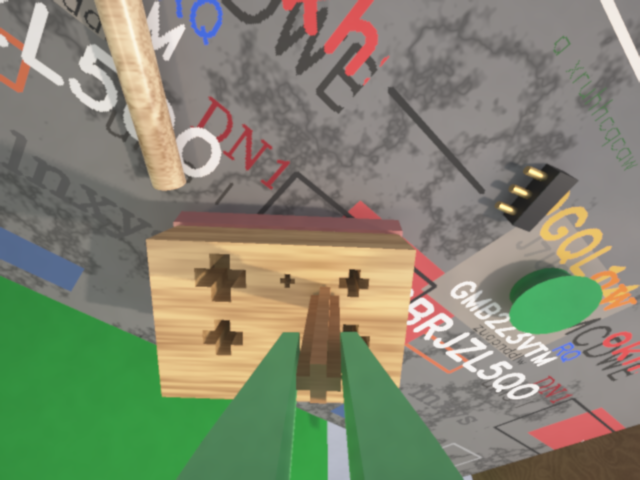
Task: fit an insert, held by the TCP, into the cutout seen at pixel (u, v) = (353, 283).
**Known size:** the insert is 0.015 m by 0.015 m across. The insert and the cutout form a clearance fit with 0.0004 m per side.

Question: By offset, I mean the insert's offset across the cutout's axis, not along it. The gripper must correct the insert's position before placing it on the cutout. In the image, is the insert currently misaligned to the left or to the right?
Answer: To the left
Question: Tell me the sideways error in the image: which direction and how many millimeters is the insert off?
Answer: Left, 16.2 mm
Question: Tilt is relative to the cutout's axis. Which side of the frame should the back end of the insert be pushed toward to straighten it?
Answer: Right
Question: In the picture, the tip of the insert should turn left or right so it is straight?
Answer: left
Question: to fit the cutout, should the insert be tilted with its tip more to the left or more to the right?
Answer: left
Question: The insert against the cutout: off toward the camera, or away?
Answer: away
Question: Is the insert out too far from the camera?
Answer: Yes
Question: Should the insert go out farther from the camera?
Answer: No
